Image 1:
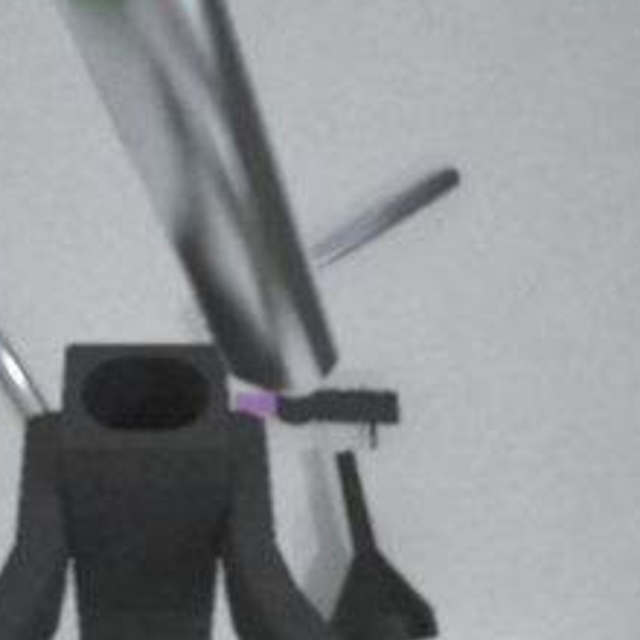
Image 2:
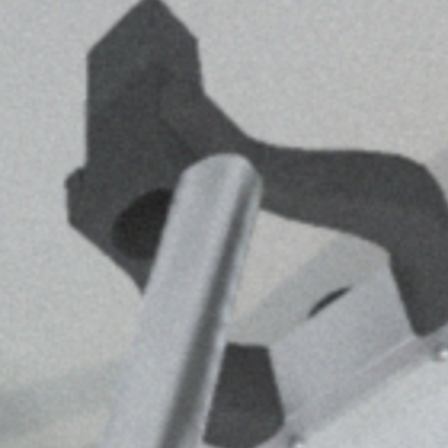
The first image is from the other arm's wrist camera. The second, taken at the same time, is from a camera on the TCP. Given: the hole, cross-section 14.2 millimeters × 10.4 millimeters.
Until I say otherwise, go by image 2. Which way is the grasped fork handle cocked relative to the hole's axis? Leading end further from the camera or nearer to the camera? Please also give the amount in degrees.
nearer, 11.8°

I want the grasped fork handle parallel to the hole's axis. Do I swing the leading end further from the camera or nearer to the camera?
further

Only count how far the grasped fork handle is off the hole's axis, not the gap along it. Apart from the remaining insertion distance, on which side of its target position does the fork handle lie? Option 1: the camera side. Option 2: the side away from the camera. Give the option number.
1

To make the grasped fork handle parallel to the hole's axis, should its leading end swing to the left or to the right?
left

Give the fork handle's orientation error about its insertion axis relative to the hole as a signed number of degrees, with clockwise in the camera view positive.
27.0°

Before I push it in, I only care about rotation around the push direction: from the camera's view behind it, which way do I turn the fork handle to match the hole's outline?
Counterclockwise
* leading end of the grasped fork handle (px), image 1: [289, 373]
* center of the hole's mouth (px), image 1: [145, 392]
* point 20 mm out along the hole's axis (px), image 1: [145, 261]
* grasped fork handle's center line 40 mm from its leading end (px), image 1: [171, 77]
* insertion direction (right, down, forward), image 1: [0.00, 0.70, 0.72]
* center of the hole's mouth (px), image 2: [151, 225]
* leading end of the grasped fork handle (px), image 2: [225, 170]
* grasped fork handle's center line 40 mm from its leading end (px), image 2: [168, 374]
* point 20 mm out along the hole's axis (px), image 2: [155, 298]
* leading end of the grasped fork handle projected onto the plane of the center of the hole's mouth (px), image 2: [224, 161]
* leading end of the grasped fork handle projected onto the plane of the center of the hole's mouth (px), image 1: [286, 389]
